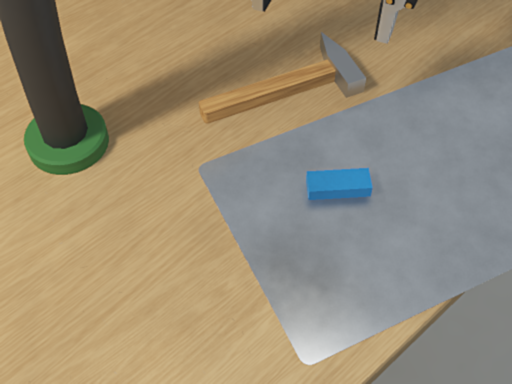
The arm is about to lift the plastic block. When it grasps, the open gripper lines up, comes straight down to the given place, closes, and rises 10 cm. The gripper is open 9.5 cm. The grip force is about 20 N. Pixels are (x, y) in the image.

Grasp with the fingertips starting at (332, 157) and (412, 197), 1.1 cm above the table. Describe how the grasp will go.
A finger catches its edge, and pushes it aside.
